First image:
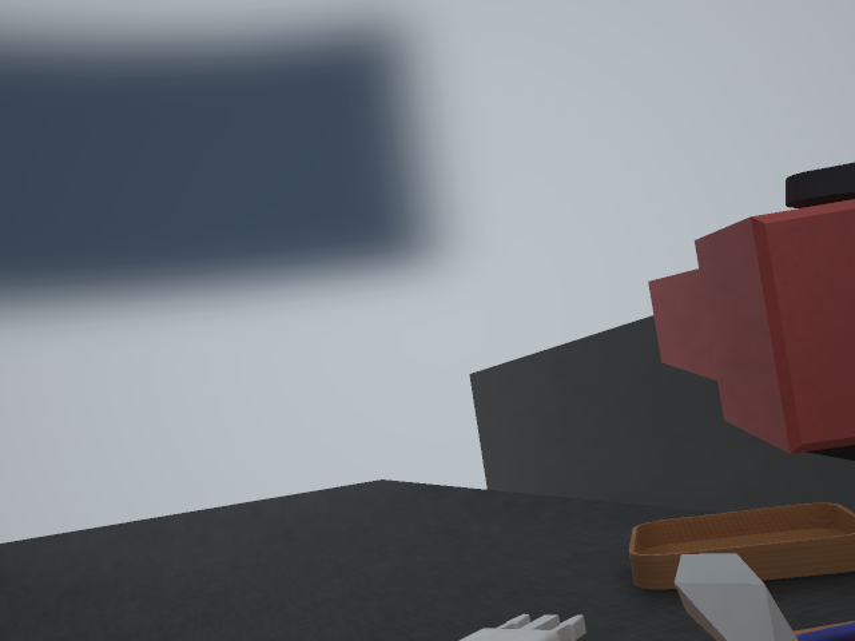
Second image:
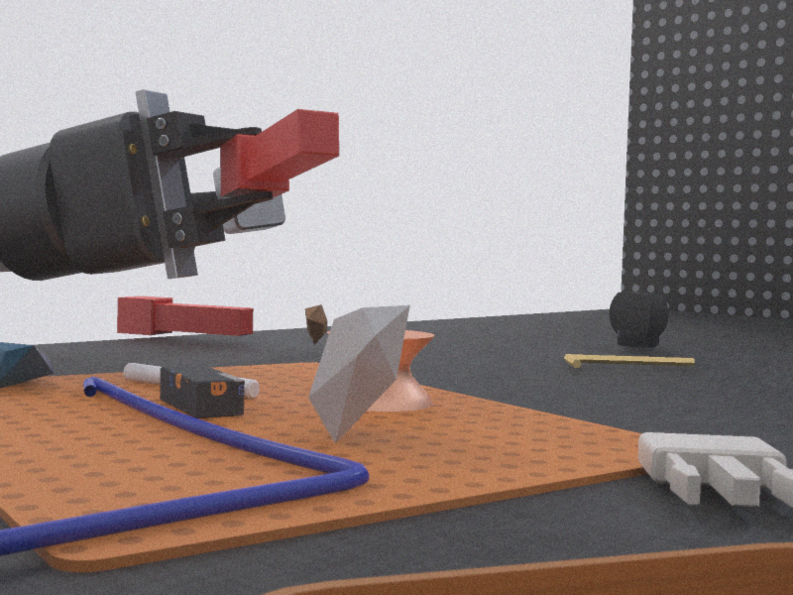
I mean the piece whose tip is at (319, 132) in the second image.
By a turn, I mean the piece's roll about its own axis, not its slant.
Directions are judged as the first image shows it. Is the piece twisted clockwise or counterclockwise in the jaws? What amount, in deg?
counterclockwise, 9.2 deg
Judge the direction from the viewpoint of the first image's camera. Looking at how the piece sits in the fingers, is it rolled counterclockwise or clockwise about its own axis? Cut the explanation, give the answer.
counterclockwise
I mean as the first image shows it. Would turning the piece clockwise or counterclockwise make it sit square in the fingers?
clockwise
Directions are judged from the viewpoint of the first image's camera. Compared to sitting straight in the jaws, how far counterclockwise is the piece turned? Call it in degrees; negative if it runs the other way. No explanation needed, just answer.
9.2
